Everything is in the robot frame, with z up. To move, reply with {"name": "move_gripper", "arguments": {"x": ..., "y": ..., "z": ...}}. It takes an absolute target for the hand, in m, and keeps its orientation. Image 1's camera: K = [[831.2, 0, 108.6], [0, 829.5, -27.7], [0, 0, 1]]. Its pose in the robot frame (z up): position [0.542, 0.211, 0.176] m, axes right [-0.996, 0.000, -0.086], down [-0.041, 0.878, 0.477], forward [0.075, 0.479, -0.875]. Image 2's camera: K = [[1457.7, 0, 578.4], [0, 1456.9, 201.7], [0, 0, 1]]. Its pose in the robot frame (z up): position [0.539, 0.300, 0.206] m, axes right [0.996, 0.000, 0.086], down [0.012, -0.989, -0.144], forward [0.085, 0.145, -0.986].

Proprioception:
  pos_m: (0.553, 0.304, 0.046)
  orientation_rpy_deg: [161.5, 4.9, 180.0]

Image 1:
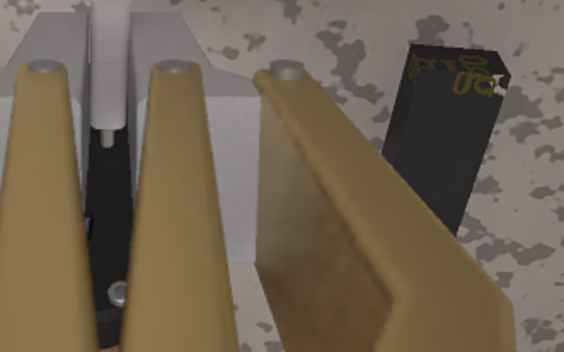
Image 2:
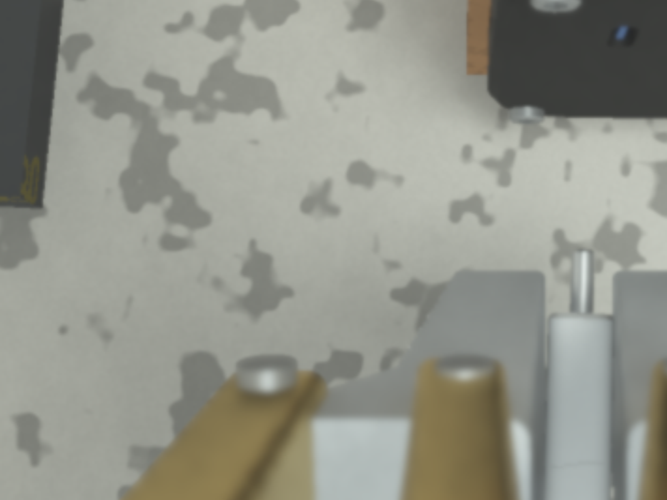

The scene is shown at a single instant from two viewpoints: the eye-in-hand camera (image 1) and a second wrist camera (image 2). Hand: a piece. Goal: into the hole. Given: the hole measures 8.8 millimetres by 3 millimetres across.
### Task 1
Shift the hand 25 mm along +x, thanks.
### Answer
{"name": "move_gripper", "arguments": {"x": 0.578, "y": 0.304, "z": 0.046}}

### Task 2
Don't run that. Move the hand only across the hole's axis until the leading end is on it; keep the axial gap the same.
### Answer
{"name": "move_gripper", "arguments": {"x": 0.557, "y": 0.304, "z": 0.047}}

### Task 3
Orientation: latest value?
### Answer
[161.5, 4.9, 180.0]
